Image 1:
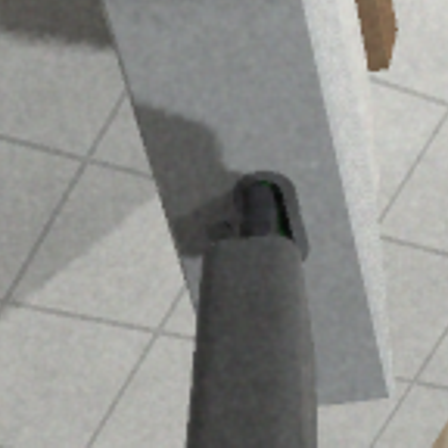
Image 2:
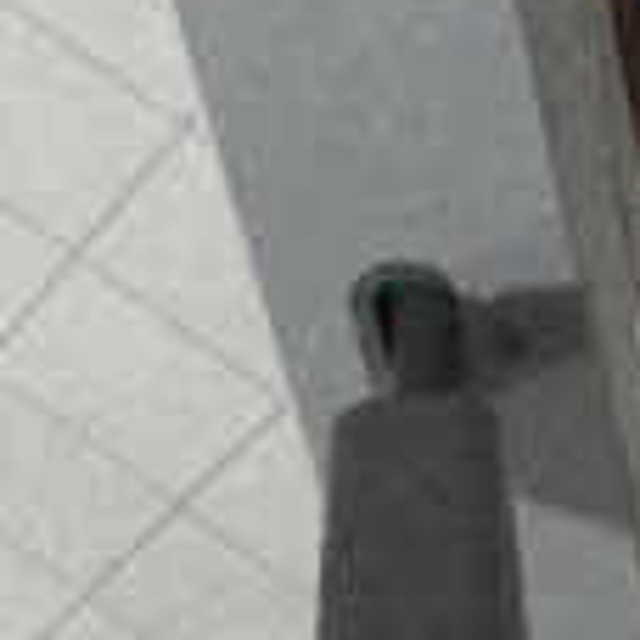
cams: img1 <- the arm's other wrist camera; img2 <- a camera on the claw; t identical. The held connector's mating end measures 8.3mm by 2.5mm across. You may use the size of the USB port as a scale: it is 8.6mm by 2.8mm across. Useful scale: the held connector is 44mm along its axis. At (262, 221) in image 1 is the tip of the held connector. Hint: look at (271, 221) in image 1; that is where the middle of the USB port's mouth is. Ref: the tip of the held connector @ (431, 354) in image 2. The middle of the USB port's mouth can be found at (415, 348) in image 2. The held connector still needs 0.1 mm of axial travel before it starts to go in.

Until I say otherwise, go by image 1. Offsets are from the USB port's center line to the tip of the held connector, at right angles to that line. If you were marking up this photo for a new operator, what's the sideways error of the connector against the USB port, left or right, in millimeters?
Left, 0.7 mm
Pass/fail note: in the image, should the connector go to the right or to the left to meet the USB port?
To the right
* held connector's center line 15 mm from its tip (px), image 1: (257, 413)
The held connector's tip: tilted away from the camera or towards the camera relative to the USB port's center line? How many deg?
0°
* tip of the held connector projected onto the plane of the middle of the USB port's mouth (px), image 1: (262, 220)
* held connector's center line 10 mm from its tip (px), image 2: (428, 577)
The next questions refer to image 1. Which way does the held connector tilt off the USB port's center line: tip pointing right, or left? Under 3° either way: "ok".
ok
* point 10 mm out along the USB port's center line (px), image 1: (269, 341)
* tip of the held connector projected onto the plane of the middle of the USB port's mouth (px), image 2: (431, 351)
